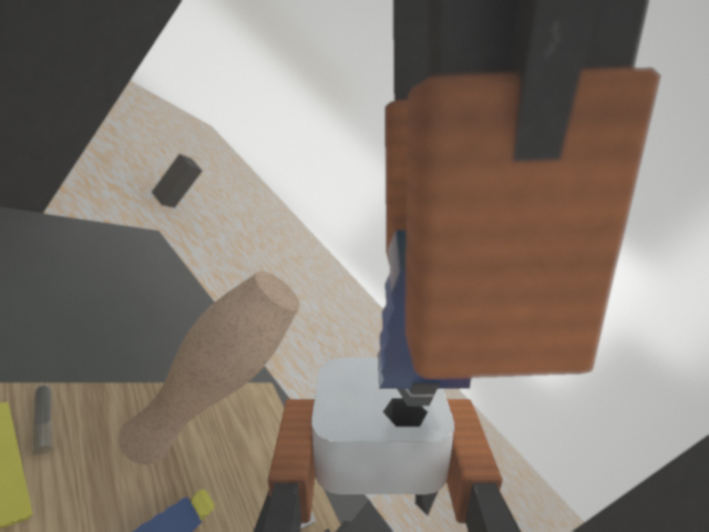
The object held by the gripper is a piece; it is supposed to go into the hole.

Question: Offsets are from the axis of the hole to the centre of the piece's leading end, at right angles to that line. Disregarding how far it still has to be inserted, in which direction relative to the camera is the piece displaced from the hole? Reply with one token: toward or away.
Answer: toward
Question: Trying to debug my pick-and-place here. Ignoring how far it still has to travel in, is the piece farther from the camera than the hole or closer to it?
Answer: Closer
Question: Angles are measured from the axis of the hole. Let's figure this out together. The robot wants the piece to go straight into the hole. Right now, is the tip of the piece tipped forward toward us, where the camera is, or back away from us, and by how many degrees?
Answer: Back away from us, 30 degrees.
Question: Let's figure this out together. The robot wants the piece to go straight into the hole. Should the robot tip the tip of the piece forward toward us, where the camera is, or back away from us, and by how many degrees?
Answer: Forward toward us, 30 degrees.
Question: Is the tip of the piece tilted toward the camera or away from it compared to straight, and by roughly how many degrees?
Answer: Away from the camera, 30°
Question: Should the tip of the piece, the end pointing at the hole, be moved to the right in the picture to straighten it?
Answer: Yes
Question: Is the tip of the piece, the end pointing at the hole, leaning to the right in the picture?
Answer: No
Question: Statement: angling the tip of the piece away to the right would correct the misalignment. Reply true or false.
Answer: true
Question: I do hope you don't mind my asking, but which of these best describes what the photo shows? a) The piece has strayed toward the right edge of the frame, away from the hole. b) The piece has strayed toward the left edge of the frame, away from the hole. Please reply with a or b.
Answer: a
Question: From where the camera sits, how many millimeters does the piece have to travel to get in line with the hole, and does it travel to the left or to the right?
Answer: 2.2 mm, to the left
